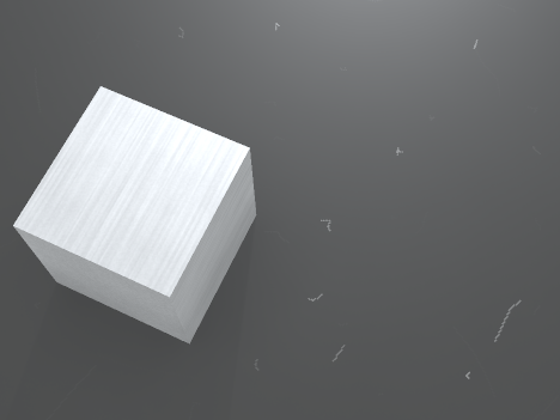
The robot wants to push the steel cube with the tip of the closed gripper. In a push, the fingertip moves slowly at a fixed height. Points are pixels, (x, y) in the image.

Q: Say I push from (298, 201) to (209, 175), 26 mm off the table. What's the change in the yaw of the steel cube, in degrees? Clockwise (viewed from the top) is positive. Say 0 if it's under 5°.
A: -26
